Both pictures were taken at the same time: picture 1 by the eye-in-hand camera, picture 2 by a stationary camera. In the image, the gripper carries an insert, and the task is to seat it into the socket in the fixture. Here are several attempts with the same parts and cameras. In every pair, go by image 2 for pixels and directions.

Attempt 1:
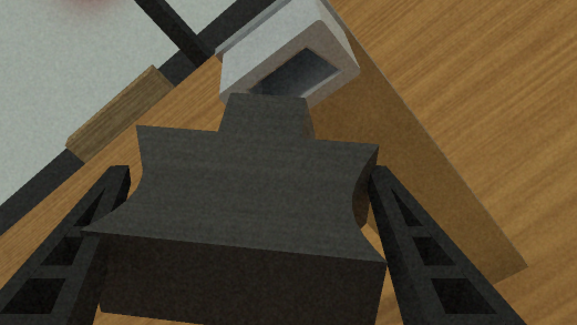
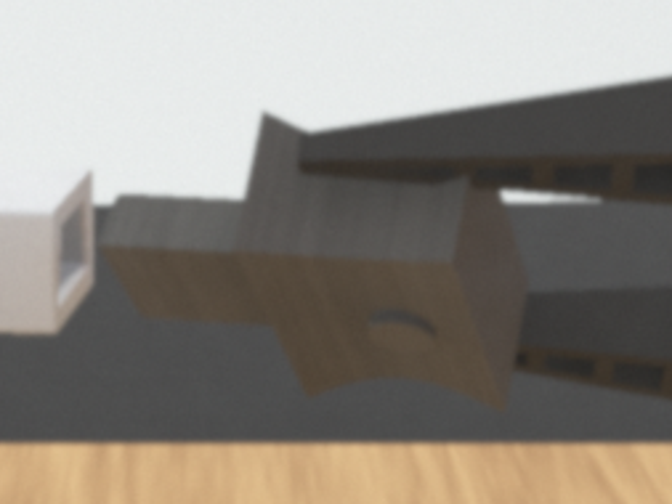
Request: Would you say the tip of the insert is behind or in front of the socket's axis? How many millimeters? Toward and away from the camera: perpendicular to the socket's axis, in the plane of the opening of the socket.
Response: in front, 6.4 mm
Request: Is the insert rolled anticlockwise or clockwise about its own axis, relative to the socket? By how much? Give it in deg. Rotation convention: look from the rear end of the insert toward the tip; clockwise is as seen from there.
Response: clockwise, 39°
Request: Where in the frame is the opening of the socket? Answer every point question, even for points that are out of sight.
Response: (73, 248)
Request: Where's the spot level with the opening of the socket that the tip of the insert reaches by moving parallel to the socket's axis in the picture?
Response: (66, 250)

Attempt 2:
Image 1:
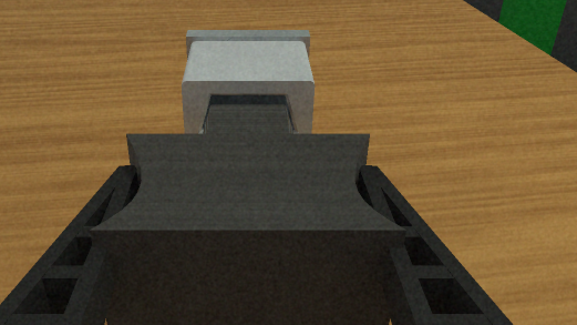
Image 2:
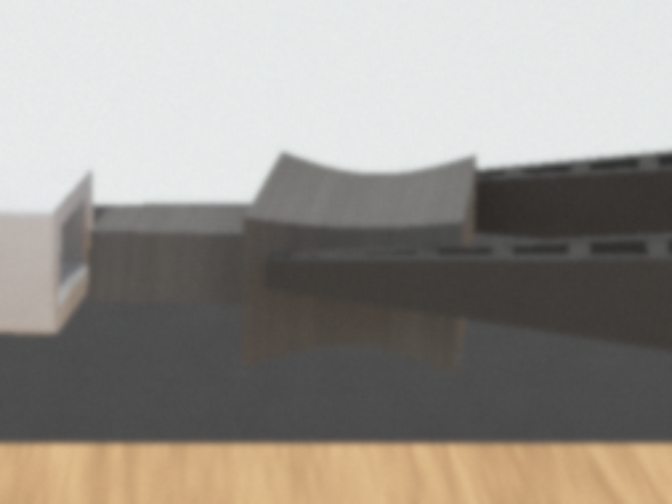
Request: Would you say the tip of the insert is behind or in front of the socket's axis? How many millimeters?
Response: 0.0 mm
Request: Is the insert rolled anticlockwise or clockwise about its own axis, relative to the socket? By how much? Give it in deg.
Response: 0°
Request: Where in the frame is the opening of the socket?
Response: (73, 248)
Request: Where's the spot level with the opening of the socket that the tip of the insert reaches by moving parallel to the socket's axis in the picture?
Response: (73, 248)

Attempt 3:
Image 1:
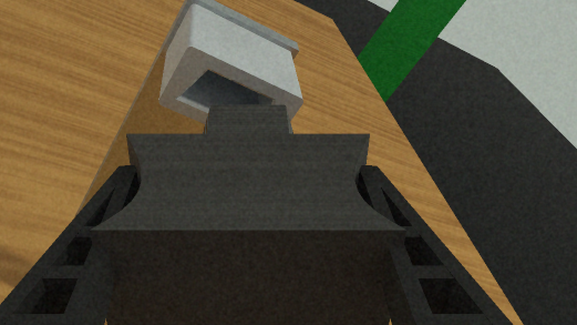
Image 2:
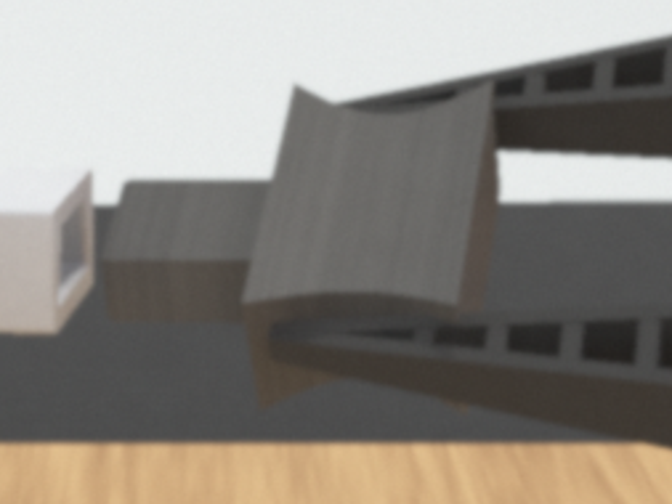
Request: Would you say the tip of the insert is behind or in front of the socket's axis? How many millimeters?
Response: behind, 4.4 mm
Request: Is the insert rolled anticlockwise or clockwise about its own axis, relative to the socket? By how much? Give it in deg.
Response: anticlockwise, 29°
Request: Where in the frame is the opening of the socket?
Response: (73, 248)
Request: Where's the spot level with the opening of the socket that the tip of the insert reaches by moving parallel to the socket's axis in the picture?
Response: (79, 242)
